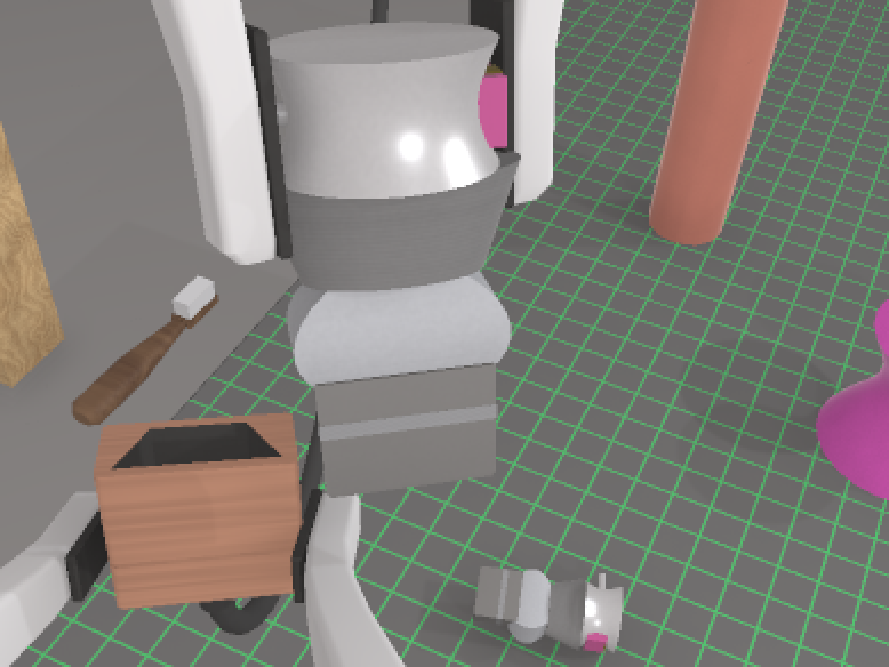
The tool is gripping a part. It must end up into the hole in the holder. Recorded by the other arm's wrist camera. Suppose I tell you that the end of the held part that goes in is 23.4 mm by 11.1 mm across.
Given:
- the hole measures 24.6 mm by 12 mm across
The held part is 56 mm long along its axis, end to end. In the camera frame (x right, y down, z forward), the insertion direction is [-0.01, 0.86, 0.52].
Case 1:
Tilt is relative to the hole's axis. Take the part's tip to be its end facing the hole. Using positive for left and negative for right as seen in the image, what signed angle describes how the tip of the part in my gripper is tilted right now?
-3°
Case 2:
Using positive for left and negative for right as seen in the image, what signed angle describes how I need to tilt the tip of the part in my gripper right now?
3°
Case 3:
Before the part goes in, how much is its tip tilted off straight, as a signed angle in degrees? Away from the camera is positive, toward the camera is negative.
+2°
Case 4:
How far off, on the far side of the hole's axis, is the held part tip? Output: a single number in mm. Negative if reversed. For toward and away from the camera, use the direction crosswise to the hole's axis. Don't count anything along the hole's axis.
-16
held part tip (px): [405, 467]
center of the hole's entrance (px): [197, 443]
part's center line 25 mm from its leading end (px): [395, 299]
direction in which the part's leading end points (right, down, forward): [0.03, 0.84, 0.55]
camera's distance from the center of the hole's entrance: 16.4 cm
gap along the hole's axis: 3 mm
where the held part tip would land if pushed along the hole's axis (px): [405, 486]
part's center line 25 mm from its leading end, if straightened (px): [404, 296]
